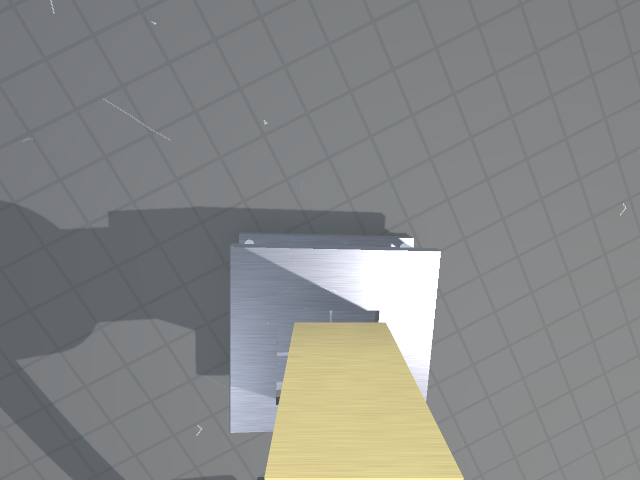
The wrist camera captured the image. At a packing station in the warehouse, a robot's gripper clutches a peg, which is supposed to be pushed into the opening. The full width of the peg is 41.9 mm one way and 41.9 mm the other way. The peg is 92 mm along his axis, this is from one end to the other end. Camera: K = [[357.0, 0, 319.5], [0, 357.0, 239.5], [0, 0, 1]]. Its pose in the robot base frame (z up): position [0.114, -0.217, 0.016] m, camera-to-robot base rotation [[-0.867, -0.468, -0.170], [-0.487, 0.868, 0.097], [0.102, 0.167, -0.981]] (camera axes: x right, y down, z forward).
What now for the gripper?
Swing the peg's rear end 5° right and 3° away from the camera, pivoting on its tip. Turn it 2° clockwise, as seen from its rear end. Move the peg 4.8 mm left and 3.4 mm towards the camera. Then push it straight in.
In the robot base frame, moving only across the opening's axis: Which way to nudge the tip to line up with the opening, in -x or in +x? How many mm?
+x, 5.9 mm
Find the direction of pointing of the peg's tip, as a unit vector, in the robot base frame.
[-0.10, -0.02, -0.99]
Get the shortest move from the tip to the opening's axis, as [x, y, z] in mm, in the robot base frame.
[5.9, 0.9, 0.0]
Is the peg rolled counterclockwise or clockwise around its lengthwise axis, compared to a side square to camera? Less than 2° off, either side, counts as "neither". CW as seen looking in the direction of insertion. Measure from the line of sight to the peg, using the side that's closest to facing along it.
Clockwise
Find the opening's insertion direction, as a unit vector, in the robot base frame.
[0.00, 0.00, -1.00]
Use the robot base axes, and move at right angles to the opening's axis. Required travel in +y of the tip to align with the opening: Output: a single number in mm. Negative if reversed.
0.9
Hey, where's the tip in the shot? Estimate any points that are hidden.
(339, 364)
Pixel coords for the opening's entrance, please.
(327, 358)
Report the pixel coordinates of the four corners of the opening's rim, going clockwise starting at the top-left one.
(277, 310), (379, 310), (372, 402), (275, 404)
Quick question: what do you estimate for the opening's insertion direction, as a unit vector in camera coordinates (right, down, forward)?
[-0.10, -0.17, 0.98]
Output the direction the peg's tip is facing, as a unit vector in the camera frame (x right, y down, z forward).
[0.00, -0.14, 0.99]
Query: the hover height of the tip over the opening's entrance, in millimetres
2.8 mm
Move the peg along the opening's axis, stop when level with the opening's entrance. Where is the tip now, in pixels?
(338, 361)
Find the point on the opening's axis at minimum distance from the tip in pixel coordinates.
(327, 360)
